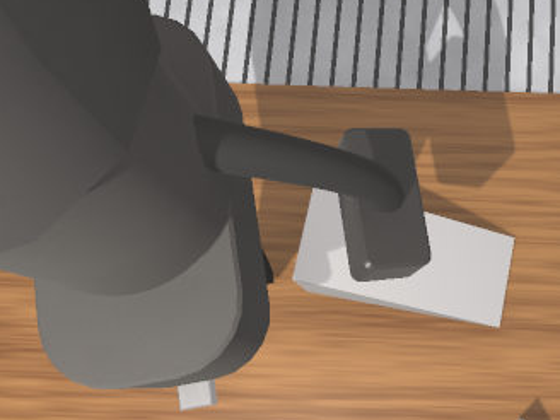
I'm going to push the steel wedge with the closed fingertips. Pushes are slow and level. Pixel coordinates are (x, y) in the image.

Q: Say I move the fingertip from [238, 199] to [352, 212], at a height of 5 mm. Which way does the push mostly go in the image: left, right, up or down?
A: right

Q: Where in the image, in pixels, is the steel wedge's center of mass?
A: [382, 254]

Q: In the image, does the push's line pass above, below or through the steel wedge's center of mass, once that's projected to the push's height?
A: Above it

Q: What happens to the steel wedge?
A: It slides, and turns clockwise by about 15° (seen from above).
